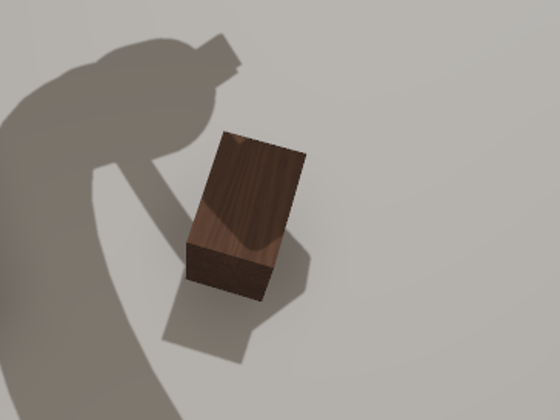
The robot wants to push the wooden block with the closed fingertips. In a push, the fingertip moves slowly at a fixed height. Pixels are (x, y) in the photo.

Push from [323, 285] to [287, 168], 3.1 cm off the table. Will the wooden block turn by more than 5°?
Yes.

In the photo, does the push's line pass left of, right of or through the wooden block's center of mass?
Right of it
